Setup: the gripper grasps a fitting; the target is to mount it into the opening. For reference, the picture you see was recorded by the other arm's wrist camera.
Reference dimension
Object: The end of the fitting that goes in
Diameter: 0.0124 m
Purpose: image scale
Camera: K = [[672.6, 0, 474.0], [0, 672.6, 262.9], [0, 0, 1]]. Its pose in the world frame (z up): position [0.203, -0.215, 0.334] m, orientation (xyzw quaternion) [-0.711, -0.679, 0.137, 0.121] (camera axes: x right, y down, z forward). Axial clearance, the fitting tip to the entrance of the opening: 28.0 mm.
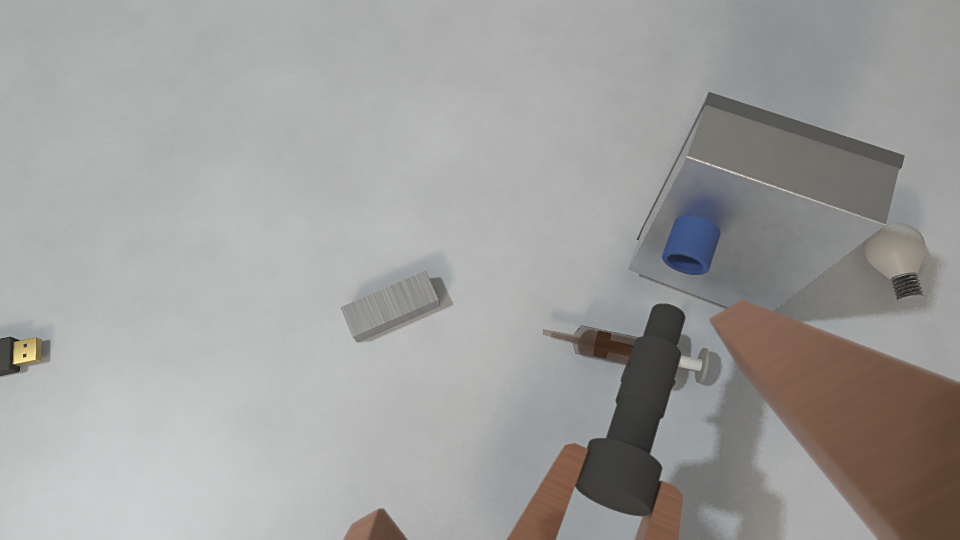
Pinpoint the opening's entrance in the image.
(684, 263)

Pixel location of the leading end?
(668, 312)

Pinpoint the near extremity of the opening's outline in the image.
(687, 256)

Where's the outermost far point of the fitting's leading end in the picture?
(666, 320)

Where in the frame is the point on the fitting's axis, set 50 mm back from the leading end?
(631, 435)

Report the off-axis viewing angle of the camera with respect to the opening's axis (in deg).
65 deg

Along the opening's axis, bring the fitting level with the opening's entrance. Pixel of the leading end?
(690, 247)

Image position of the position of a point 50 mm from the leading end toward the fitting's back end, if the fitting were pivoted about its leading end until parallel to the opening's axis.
(624, 440)

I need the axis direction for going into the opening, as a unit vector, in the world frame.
[-0.90, 0.43, 0.00]

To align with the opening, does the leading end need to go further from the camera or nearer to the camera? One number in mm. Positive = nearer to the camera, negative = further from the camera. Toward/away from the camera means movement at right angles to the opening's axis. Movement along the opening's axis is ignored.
-15

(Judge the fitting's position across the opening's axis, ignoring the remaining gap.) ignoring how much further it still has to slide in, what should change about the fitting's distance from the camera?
make it farther

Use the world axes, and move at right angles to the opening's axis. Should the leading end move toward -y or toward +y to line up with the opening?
+y

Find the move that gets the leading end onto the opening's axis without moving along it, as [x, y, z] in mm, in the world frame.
[0.7, 1.5, -15.3]

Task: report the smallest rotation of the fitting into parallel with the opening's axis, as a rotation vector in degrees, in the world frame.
[5, 10, 0]

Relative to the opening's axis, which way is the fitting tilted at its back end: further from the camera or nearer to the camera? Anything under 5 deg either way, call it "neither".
Nearer

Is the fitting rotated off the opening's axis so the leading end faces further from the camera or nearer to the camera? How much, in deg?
Further, 11 deg

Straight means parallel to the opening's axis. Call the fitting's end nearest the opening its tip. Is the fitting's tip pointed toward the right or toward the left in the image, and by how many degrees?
Toward the left, 2°

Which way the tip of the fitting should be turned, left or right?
It should be turned to the right.
